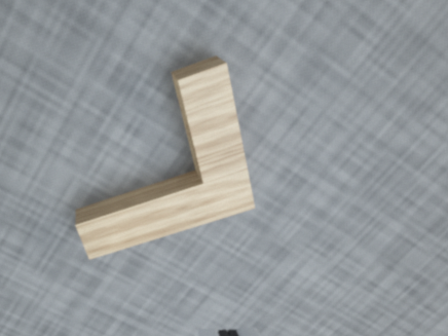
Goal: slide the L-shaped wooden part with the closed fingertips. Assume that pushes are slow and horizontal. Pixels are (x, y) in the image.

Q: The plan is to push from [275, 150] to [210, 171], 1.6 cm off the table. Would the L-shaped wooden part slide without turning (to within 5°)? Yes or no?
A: Yes
